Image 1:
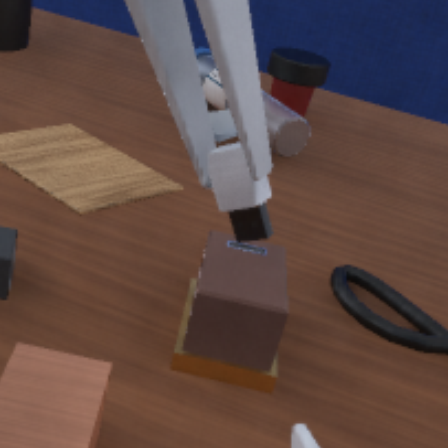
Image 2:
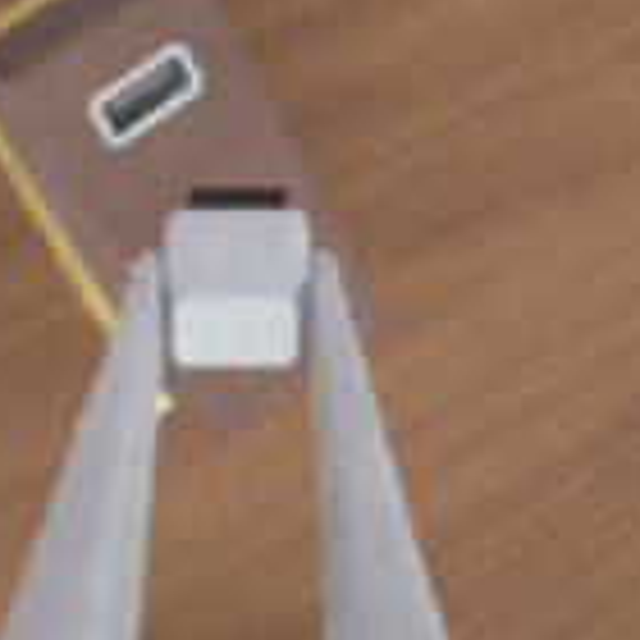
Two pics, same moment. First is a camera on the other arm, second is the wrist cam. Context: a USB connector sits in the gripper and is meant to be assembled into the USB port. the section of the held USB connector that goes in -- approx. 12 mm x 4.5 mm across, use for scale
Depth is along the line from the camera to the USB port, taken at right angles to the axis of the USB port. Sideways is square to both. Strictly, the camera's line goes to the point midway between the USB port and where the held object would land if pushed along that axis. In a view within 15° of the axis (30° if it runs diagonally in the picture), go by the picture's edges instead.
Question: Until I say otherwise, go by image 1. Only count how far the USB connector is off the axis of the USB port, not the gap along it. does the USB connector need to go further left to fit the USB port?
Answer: yes
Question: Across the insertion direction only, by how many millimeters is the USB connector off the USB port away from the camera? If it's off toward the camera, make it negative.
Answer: -15 mm
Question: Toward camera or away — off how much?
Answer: 15 mm toward the camera.
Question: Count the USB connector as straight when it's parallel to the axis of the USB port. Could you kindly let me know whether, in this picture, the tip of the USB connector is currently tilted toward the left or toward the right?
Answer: The tip is tilted toward the right.
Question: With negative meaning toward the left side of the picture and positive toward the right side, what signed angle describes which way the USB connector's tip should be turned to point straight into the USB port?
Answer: -29.3°
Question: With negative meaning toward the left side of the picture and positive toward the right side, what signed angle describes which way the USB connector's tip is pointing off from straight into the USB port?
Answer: +29.3°
